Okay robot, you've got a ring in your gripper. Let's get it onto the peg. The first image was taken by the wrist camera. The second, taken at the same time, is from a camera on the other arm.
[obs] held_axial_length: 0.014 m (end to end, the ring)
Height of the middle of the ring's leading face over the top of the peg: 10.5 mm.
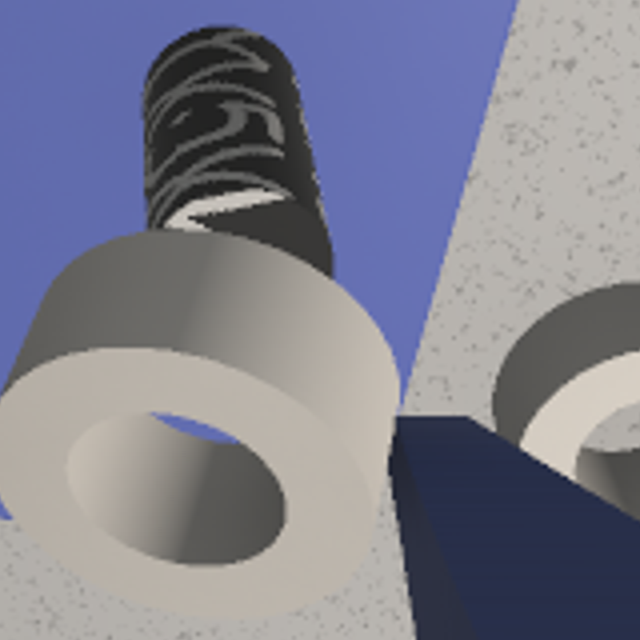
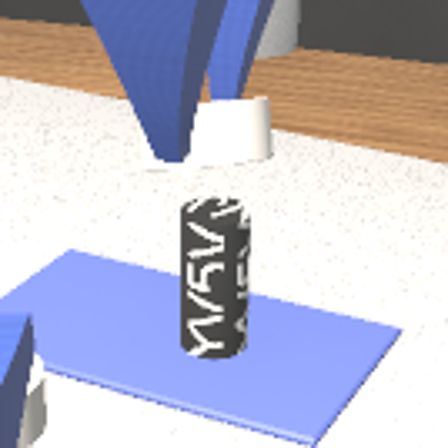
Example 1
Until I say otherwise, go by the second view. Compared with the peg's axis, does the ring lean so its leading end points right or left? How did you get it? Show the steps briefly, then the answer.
Leading end at [207, 162]
10 mm back along its center line: [203, 119]
If it were straight, that would be at [207, 121]
The difference has a component of 4.7 px left
At about 4.42 px/mm, that's 4.7 / 4.42 = 1.1 mm
Its rear end leans asin(1.1 / 10) = 6° that way, so its leading end points right
Final answer: Right

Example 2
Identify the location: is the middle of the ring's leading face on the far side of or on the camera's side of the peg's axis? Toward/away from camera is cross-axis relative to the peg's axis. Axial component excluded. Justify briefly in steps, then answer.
The second view: leading end at [207, 162], peg at [215, 210]
The first view: leading end at [214, 369], peg at [240, 271]
Let g be the gap along the axis, d the offset away from the second view's camera, and s the offset to the right in the second view
s ≈ -2.2 mm
In the second view it looks 11.0 mm out along the axis: 0.91 g + 0.41 d = 11.0
In the first view it looks -3.1 mm across the axis (right is positive): -0.98 d - 0.18 s = -3.1
Solving: g = 10.5 mm, d = 3.6 mm
Final answer: Far side

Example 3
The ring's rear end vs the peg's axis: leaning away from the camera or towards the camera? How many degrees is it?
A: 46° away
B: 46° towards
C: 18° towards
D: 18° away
D
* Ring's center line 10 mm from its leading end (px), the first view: [186, 458]
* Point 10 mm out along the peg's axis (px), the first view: [248, 334]
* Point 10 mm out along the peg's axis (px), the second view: [216, 170]
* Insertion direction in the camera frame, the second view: [-0.04, 0.91, 0.41]
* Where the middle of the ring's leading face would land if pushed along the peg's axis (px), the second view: [206, 204]
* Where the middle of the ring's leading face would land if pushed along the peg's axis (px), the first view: [208, 302]
